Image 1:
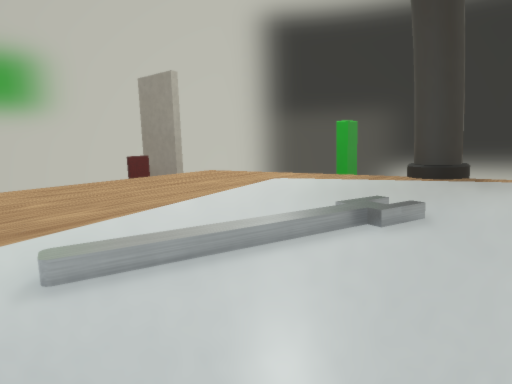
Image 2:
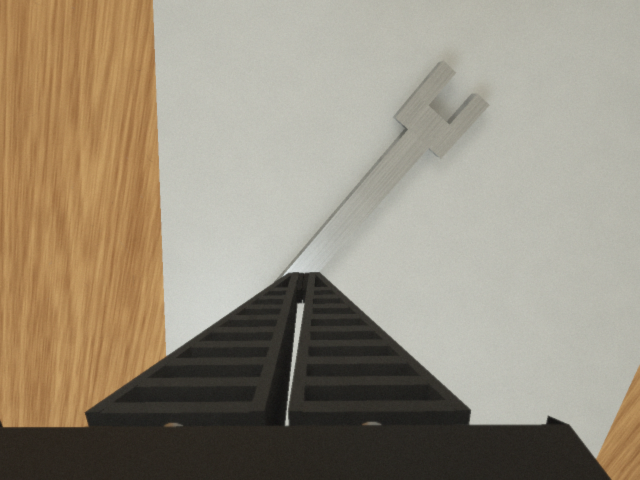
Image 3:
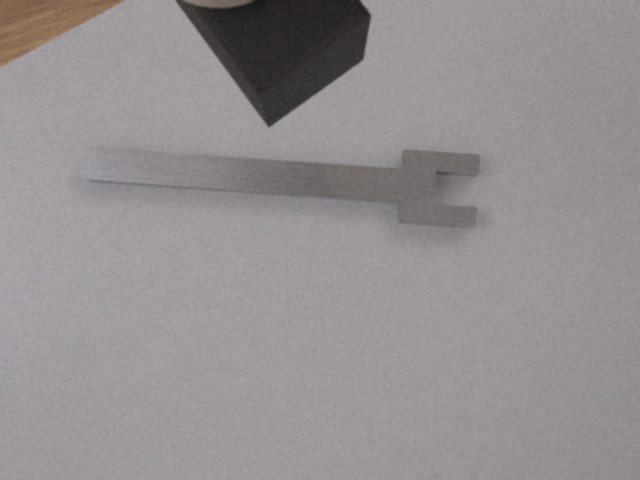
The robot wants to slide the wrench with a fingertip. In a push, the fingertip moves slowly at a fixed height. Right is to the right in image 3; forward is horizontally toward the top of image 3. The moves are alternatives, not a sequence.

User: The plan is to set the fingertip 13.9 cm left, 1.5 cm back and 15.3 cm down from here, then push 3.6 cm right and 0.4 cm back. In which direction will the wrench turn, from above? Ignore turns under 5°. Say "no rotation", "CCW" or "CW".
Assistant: no rotation

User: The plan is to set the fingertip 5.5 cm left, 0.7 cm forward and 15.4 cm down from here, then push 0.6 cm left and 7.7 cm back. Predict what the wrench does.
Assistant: It slides, and turns counterclockwise by about 25° (seen from above).

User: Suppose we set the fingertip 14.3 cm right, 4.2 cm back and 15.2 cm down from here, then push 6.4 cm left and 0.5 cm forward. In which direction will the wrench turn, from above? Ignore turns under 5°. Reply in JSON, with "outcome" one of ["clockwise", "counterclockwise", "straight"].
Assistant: {"outcome": "straight"}

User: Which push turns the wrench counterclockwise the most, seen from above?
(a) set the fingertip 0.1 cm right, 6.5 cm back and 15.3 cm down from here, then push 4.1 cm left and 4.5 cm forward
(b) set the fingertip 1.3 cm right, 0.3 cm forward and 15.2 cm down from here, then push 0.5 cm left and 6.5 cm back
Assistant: (b)

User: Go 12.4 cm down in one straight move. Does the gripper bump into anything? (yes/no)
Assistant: no

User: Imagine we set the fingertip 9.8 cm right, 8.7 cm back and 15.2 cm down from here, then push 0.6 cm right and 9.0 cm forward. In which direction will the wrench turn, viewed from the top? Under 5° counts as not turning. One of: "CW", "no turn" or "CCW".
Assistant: CCW

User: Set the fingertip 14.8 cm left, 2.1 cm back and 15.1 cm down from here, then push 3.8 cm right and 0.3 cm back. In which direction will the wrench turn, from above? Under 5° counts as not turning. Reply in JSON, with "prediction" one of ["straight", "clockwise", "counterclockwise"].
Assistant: {"prediction": "straight"}

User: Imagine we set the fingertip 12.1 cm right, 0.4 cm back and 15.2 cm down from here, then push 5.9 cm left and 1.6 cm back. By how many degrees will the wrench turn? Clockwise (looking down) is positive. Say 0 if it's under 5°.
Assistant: 0

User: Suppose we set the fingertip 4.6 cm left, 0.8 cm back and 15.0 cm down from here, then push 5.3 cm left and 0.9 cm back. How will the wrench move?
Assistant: It slides along with almost no turn.
